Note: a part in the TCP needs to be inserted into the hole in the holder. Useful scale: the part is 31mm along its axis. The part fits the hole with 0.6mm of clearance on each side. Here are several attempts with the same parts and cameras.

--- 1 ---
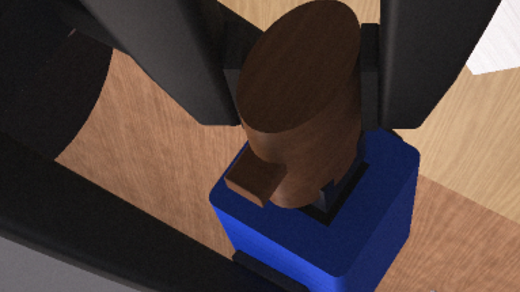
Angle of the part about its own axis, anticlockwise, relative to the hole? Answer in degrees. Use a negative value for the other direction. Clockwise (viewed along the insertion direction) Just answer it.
0

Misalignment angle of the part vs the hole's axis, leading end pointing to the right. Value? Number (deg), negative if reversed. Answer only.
0

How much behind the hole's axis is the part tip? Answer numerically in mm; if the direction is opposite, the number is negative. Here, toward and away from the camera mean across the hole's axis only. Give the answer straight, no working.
+0.2

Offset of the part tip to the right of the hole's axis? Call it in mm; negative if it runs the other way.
+0.2
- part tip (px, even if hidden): (316, 174)
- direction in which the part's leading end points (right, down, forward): [-0.04, 0.26, 0.97]
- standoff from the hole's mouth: 0.2 mm

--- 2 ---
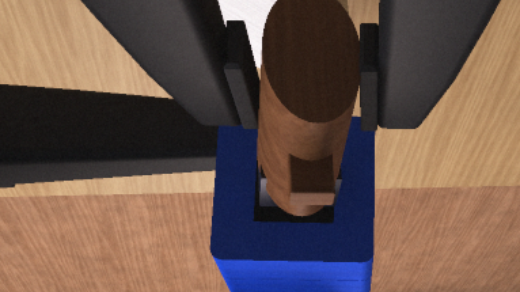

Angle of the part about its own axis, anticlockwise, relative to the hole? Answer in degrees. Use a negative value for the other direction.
+5

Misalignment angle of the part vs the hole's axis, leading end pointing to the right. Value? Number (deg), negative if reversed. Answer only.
-8

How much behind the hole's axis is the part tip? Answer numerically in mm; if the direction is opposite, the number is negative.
-0.3
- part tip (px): (294, 183)
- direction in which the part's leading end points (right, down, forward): [-0.19, 0.36, 0.91]
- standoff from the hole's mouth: 1.4 mm

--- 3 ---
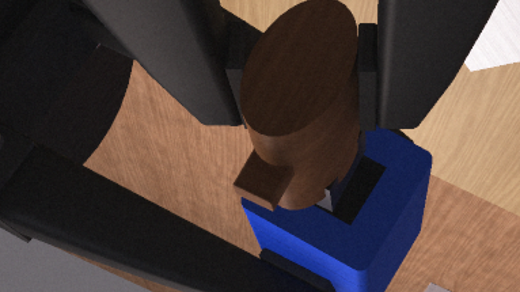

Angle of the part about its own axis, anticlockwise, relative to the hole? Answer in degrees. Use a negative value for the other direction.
+4

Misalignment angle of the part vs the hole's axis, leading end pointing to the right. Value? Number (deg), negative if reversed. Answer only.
0

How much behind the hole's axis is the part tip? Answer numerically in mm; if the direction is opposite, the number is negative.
-3.4

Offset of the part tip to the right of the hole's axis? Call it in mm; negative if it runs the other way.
-3.1
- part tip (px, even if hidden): (317, 174)
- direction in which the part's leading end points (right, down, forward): [-0.03, 0.25, 0.97]
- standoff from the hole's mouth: 10.8 mm

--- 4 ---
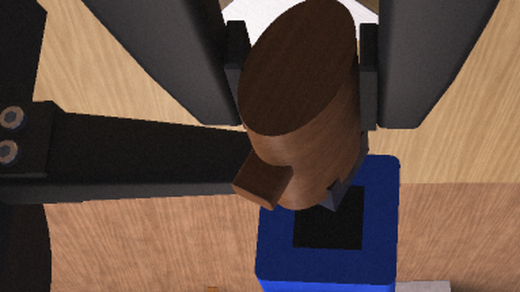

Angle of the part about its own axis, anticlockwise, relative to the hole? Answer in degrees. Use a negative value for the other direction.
-25

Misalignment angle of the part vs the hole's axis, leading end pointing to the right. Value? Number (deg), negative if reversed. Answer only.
+1

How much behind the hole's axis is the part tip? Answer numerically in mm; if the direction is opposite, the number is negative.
-0.2

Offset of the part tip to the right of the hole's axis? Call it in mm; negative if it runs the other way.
0.0
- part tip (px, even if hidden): (321, 174)
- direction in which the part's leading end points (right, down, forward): [-0.01, 0.25, 0.97]
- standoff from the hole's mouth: 18.6 mm

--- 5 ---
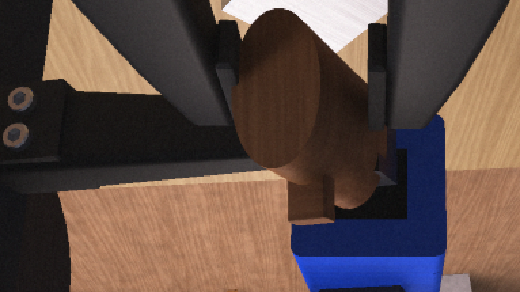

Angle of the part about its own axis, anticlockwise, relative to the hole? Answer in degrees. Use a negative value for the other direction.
0

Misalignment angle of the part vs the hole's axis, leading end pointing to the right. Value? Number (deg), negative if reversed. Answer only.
+19

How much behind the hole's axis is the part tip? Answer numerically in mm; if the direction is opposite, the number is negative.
+1.8

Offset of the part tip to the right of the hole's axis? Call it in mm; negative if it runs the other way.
+0.5
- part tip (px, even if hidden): (369, 157)
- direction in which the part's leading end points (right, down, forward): [0.32, 0.09, 0.94]
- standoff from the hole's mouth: 5.7 mm

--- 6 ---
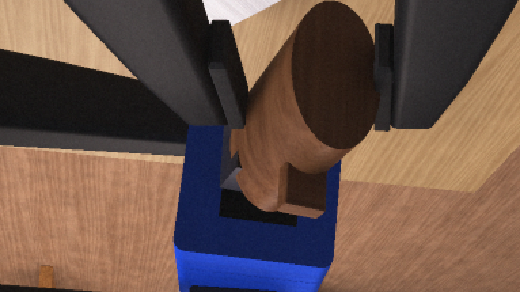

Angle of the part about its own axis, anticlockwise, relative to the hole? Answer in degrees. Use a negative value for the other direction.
+3

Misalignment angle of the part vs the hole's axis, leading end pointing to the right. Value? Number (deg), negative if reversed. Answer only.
-16

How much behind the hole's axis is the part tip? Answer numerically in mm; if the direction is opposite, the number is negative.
+0.2

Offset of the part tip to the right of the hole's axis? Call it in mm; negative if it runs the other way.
-2.0
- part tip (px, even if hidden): (251, 168)
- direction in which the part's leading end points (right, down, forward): [-0.49, 0.22, 0.84]
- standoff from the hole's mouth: 5.6 mm
